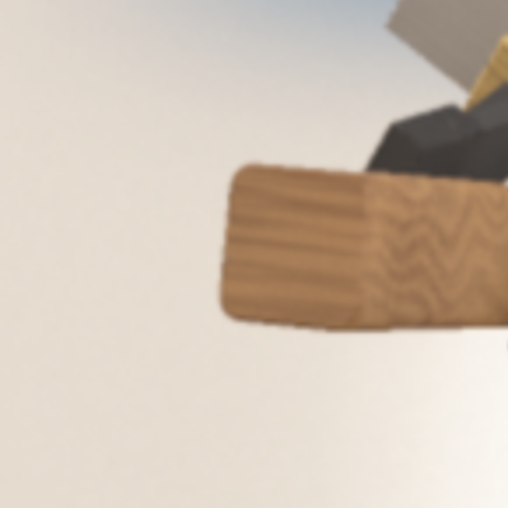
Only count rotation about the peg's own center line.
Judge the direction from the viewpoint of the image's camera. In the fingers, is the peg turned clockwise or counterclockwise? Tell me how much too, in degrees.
32° counterclockwise
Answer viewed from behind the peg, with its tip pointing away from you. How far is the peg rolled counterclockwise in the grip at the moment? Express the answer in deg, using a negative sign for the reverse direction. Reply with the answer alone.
-32
